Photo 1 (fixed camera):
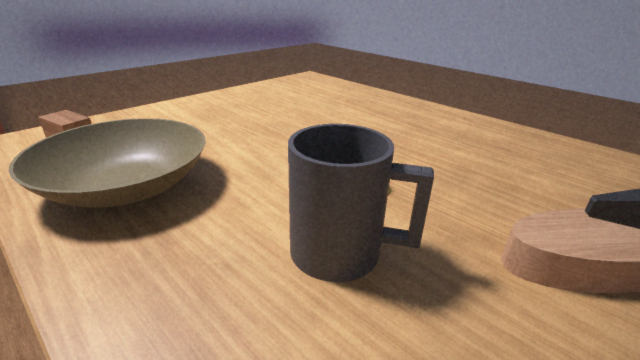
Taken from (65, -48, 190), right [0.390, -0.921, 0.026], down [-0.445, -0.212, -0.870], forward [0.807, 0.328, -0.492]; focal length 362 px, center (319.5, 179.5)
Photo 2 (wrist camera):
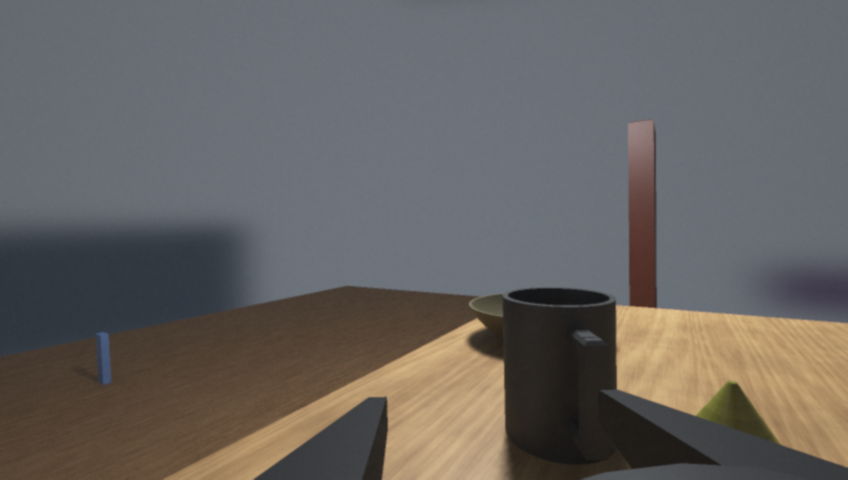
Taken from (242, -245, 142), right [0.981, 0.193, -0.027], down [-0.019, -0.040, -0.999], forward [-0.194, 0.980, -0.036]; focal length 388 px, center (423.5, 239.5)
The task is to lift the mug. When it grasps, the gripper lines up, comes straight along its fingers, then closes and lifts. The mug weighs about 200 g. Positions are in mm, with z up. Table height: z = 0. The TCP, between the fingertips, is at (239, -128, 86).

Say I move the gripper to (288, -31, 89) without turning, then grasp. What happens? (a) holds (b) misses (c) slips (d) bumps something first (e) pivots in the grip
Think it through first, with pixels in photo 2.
Open fingertips: (530, 324) and (652, 320)
Their height above the table: 89 mm
Way in: clear.
Between the pads: nothing. They close 2 mm to the side of it.
Answer: b

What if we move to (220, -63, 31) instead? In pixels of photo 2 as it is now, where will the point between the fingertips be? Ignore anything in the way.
(458, 454)

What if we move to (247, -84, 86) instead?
(515, 357)
